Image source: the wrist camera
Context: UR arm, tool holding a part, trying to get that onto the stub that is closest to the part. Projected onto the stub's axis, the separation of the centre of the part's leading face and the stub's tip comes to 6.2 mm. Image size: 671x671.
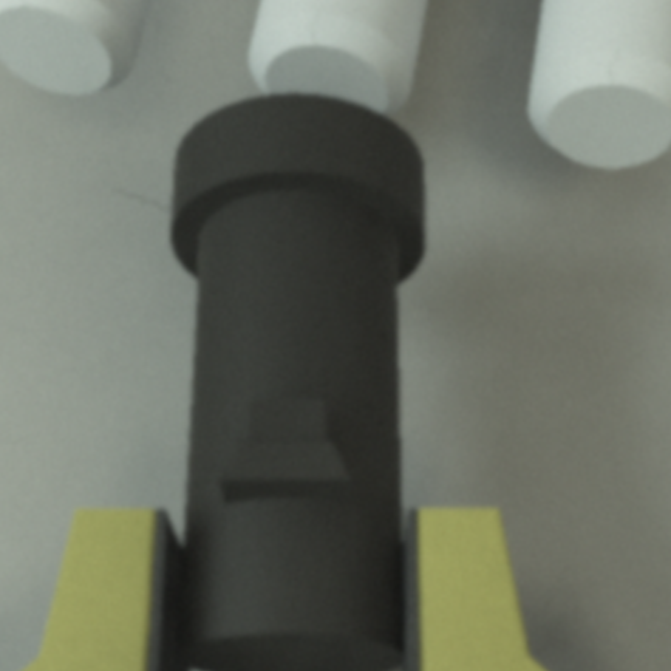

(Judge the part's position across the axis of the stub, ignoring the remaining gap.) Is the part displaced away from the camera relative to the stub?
Yes

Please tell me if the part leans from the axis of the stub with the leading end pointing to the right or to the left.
left

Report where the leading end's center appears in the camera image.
x=300, y=172

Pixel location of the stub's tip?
x=326, y=89

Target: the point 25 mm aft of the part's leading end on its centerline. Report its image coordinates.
x=296, y=396

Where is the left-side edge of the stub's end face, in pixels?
x=265, y=74

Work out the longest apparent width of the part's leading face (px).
250 px

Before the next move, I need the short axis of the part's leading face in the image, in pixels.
149 px

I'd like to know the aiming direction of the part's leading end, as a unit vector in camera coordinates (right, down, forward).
[0.00, -0.95, 0.32]

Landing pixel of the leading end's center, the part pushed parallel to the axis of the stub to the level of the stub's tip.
x=310, y=122

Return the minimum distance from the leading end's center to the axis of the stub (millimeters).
5.7 mm
